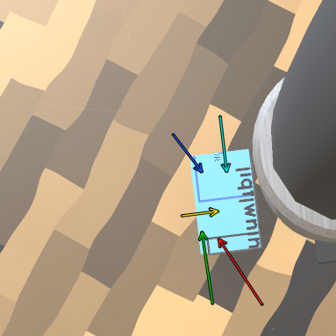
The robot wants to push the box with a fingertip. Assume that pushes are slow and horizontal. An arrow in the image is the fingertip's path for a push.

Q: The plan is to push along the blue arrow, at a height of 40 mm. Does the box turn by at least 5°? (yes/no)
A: no
